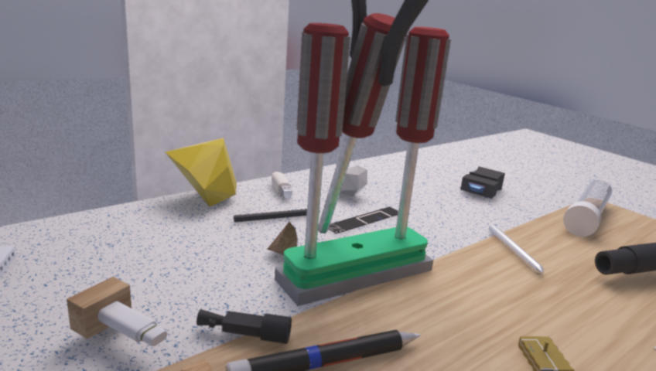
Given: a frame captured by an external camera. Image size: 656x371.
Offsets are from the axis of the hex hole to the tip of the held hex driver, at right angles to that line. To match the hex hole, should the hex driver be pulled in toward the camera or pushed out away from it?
Pulled in
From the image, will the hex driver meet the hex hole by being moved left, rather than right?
No
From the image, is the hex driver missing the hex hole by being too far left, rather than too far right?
Yes
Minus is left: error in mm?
-25.0 mm
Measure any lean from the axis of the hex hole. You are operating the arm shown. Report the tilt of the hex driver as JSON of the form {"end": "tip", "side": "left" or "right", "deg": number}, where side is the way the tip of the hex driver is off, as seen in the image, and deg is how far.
{"end": "tip", "side": "left", "deg": 10}
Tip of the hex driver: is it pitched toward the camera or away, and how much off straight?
Away, 11°
